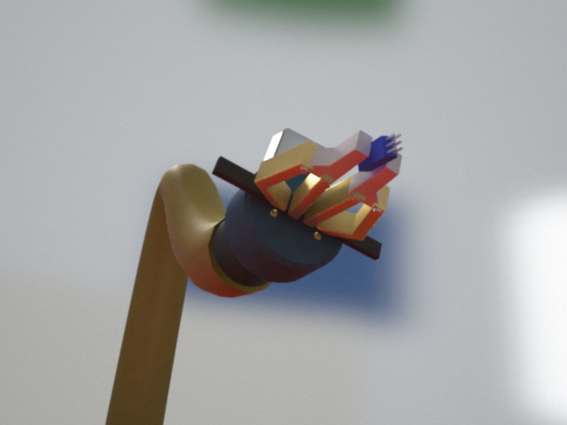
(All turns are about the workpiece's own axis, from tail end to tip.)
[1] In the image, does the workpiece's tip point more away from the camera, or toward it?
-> toward
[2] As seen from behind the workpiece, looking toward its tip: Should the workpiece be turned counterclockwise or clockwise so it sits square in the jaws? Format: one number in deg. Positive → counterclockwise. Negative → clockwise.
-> 27
